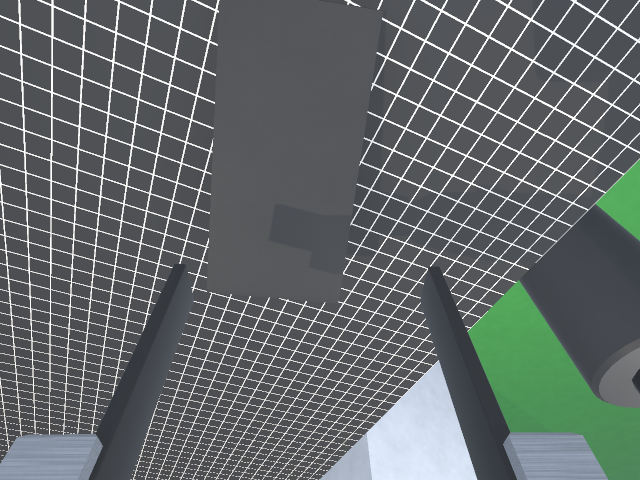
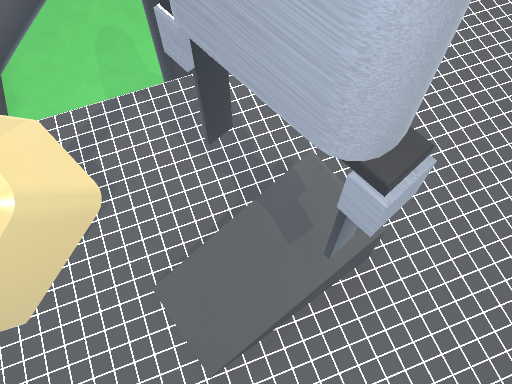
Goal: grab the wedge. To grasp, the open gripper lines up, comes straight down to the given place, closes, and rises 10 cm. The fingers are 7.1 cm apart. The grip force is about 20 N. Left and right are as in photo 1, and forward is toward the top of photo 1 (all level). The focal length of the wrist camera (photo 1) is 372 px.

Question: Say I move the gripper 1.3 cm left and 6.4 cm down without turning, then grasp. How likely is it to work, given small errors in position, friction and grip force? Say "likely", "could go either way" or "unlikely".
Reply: likely
